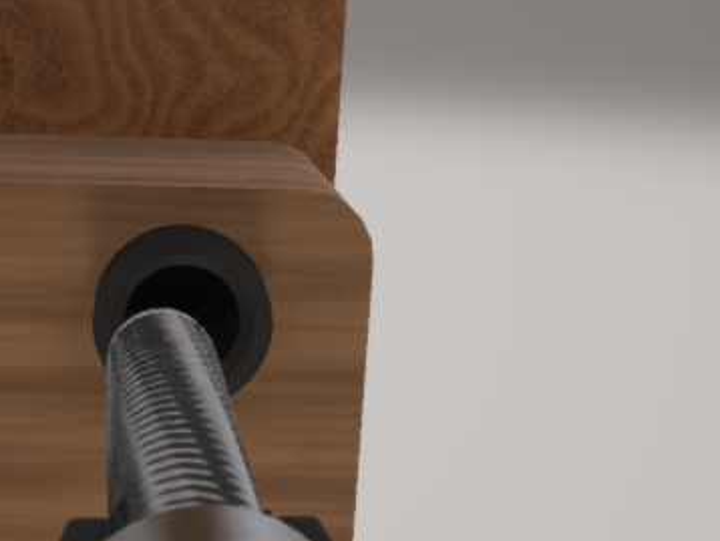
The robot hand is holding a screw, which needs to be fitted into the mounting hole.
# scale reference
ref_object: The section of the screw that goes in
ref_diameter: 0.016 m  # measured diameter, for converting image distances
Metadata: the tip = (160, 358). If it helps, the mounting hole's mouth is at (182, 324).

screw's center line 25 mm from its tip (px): (170, 424)
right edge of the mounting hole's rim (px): (241, 320)
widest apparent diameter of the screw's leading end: 100 px
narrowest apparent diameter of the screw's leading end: 95 px
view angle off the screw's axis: 19 degrees
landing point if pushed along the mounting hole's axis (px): (159, 342)
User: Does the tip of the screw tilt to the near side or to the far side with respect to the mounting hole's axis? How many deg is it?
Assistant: 0 degrees
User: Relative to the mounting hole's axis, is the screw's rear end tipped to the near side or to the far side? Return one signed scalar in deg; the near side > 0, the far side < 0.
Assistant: 0
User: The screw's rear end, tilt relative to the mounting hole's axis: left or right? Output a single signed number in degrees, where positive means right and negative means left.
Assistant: +2
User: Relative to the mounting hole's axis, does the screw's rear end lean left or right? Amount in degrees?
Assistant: 2 degrees right
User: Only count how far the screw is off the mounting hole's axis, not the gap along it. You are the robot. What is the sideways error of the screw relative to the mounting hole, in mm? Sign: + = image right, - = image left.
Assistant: -3.6 mm
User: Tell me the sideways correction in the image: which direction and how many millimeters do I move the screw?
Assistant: Right, 3.6 mm
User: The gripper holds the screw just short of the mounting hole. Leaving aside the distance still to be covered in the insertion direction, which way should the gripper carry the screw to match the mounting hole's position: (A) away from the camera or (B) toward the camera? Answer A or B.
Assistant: B
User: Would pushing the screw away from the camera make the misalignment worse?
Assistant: Yes
